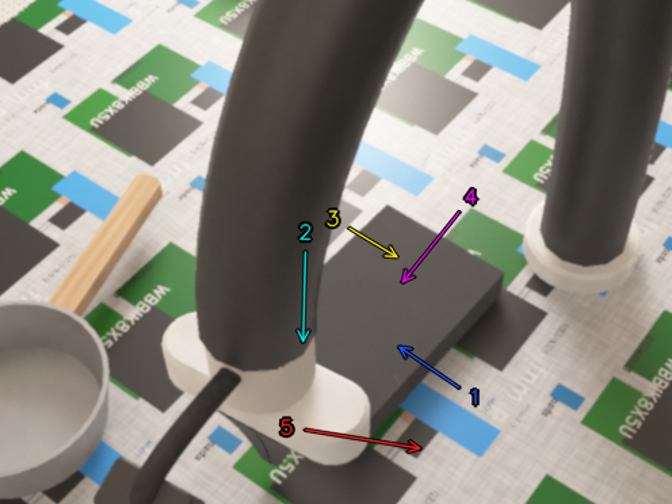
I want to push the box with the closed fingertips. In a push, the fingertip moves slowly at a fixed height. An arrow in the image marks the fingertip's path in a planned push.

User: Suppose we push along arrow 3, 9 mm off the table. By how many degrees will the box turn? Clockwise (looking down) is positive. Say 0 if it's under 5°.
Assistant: 18
